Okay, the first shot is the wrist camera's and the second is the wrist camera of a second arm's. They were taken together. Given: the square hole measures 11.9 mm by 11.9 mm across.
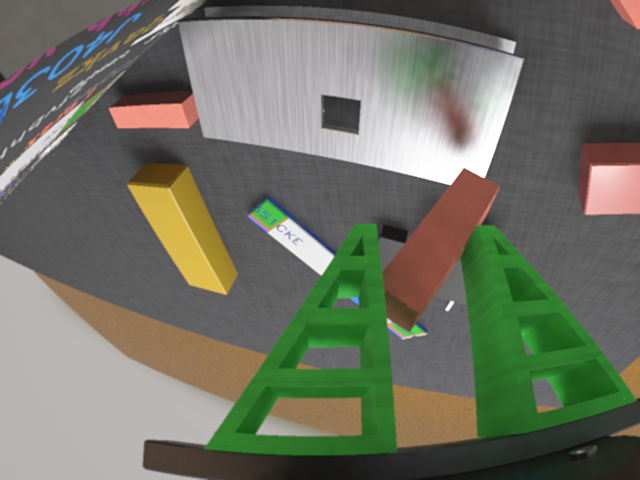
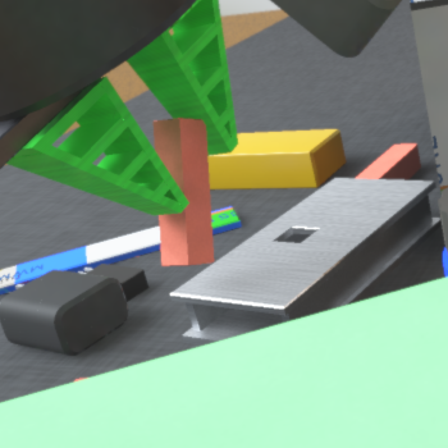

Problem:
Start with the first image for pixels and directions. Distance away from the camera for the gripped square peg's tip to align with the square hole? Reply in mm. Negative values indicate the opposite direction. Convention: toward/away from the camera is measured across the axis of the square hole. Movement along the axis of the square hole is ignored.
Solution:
-7.4
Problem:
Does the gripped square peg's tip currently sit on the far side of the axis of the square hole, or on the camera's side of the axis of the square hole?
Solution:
far side
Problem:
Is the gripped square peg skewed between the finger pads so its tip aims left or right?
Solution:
right
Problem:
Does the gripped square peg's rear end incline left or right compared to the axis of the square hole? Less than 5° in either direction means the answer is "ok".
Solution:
left
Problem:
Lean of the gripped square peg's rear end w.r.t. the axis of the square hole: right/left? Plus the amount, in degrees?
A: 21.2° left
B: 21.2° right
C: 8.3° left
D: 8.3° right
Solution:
A
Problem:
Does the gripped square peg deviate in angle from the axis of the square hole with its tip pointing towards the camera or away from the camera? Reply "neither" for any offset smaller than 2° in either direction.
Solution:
towards
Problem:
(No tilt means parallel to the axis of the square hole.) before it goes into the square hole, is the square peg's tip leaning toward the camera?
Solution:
yes
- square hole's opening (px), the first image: [340, 114]
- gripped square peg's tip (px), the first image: [476, 190]
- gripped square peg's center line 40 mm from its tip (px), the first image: [405, 292]
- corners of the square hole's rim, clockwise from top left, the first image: [320, 94], [360, 100], [358, 134], [321, 128]
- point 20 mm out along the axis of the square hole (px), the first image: [319, 151]
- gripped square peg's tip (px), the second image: [188, 264]
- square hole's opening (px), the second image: [296, 234]
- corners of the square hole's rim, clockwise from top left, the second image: [272, 240], [292, 226], [319, 228], [300, 243]
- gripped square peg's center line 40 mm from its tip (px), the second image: [180, 137]
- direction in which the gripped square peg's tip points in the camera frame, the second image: [0.06, 1.00, 0.02]
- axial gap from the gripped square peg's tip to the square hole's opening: 9.5 mm
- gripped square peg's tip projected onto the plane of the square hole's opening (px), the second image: [195, 290]
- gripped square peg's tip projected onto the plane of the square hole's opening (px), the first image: [476, 170]
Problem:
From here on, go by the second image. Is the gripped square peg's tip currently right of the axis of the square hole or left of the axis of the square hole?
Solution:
left
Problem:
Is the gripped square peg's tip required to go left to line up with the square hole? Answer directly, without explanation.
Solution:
no
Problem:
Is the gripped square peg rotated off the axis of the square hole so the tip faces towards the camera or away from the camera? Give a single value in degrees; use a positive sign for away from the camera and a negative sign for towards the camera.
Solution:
-19.3
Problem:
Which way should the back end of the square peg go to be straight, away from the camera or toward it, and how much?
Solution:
Toward the camera, 19.3 degrees.
